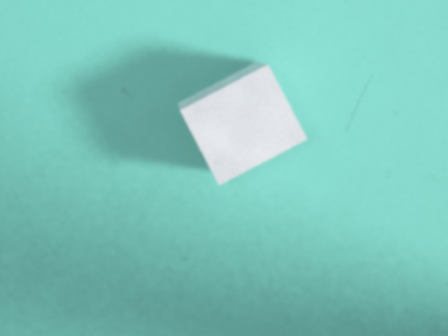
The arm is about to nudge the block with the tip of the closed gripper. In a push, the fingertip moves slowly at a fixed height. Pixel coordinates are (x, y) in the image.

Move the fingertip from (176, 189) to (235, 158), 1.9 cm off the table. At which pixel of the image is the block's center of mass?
(239, 120)

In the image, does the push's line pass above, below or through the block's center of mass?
Below it

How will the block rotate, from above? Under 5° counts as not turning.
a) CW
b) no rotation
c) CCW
c
